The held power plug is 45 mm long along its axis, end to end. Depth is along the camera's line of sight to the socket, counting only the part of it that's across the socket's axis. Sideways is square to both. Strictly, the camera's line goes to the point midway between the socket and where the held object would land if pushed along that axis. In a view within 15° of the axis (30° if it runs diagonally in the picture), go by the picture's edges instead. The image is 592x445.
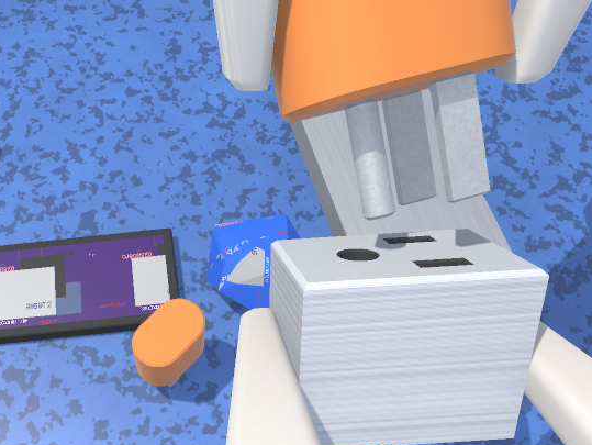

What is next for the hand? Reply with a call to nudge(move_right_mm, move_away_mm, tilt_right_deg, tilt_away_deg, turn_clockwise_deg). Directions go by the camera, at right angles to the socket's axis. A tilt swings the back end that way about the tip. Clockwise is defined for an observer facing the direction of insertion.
nudge(-2.1, -1.0, 15, -7, 12)
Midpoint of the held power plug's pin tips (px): (413, 207)
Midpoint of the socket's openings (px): (393, 252)
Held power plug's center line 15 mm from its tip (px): (397, 111)
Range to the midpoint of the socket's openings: 11.0 cm
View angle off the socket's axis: 73°
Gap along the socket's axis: 0.72 cm
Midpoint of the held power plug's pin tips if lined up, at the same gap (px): (398, 209)
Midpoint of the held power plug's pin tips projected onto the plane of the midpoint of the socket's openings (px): (408, 251)
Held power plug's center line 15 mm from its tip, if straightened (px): (425, 107)
